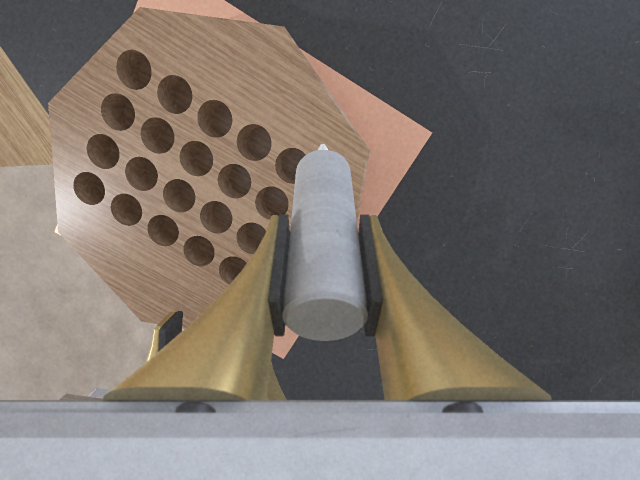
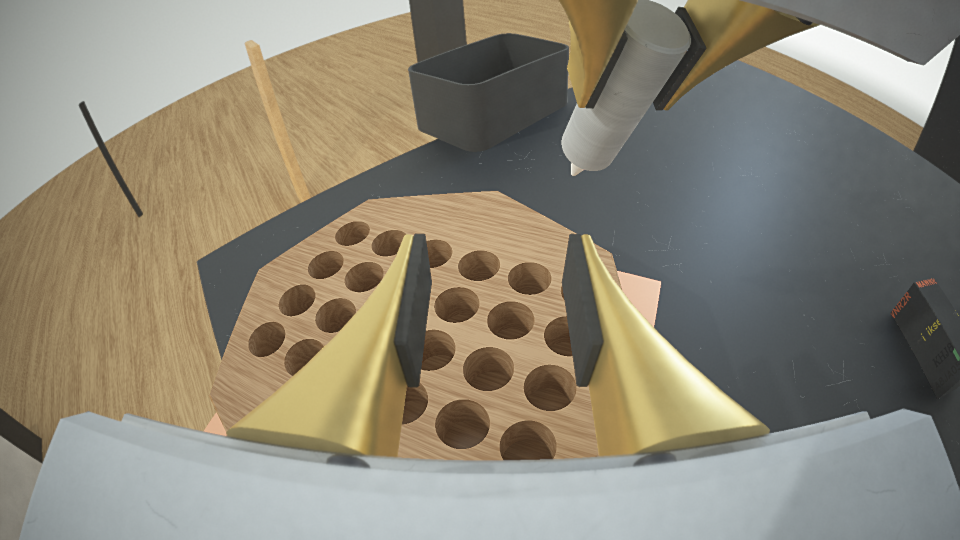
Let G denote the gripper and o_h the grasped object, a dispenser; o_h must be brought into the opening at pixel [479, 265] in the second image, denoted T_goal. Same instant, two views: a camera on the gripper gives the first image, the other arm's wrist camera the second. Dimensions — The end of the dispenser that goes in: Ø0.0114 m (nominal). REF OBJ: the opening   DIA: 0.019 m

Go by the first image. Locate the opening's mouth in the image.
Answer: (254, 142)

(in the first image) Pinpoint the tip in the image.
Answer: (322, 146)

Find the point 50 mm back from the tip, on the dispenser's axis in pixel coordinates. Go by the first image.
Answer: (323, 231)

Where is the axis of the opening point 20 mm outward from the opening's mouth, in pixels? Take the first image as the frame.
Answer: (242, 141)

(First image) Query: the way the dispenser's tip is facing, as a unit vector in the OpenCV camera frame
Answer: [0.00, -0.70, 0.72]

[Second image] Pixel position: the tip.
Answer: (573, 173)

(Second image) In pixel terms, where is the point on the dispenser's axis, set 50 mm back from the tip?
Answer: (617, 94)

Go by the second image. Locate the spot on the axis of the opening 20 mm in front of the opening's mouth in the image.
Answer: (475, 231)

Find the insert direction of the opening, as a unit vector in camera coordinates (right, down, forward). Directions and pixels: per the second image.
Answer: [0.05, 0.69, 0.72]

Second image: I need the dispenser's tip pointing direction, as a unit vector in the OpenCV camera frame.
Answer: [-0.09, 0.27, 0.96]

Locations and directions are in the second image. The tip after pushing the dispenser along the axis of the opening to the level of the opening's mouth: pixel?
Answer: (566, 256)

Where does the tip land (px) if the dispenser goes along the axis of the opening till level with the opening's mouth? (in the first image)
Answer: (328, 147)

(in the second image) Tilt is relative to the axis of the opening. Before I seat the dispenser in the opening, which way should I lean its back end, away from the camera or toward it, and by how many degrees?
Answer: Away from the camera, by 28 degrees.

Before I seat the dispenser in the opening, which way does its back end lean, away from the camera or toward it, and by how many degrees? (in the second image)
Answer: Toward the camera, by 28 degrees.

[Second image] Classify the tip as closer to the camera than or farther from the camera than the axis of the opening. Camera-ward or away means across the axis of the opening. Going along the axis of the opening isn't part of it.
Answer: Farther

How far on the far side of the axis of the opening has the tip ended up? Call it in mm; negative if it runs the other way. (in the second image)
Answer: 5.6

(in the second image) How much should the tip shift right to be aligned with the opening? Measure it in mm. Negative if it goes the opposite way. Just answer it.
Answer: -39.5

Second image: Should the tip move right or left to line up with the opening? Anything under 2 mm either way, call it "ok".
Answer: Left

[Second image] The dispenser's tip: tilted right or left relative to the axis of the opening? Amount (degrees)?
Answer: Left, 9 deg

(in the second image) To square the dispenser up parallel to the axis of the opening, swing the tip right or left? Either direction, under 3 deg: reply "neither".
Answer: Right

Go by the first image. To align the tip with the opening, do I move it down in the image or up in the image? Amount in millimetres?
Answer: Up, 2.5 mm

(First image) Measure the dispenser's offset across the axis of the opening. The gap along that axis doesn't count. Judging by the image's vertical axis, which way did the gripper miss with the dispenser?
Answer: Down
